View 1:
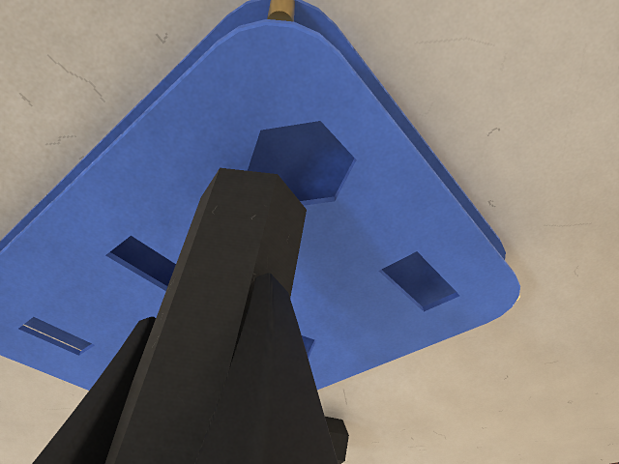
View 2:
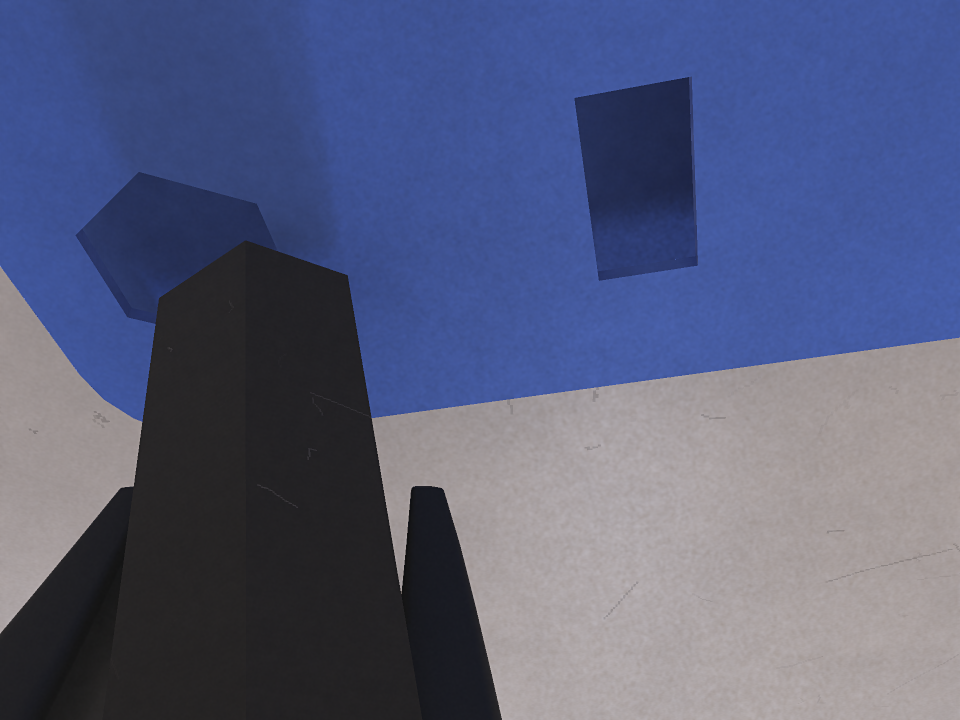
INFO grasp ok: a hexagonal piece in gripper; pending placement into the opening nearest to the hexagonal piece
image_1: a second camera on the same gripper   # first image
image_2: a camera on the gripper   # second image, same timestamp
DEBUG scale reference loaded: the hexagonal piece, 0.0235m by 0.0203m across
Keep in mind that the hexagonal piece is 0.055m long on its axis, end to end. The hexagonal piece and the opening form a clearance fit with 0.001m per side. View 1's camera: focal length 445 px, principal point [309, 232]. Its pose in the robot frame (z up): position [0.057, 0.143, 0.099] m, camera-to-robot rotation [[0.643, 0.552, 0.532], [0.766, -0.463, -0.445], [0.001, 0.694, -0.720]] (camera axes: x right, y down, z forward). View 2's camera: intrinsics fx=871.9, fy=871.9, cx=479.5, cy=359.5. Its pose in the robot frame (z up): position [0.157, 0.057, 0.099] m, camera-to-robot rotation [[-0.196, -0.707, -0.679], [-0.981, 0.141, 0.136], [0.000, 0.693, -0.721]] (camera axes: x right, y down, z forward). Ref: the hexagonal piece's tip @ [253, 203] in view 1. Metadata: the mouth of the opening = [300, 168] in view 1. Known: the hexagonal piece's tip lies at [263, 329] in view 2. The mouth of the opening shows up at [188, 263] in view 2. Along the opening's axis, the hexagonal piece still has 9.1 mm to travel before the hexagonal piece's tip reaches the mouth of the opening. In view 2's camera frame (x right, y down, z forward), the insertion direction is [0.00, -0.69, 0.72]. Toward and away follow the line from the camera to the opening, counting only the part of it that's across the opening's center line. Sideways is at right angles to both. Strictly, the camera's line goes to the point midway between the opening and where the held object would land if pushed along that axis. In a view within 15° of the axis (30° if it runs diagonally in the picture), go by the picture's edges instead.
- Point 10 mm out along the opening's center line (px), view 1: [299, 196]
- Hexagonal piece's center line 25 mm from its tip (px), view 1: [224, 306]
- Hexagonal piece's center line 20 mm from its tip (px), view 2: [267, 450]
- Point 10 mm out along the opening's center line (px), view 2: [166, 318]
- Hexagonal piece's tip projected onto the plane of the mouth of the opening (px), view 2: [277, 279]
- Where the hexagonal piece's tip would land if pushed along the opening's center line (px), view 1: [256, 178]
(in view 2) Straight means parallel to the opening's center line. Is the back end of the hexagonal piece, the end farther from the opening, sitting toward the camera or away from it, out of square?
Toward the camera
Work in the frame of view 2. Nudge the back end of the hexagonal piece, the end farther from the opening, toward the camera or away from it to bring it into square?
Away from it
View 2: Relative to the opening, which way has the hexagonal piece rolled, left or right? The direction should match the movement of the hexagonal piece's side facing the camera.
Right
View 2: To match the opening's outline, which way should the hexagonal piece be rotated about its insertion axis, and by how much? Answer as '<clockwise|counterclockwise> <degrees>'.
counterclockwise 11
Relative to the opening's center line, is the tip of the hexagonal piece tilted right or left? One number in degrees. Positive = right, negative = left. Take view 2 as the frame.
-9
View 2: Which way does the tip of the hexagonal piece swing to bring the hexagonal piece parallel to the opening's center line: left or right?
Right
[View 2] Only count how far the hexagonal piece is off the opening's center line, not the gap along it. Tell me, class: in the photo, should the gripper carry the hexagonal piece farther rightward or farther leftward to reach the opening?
It should carry it farther leftward.
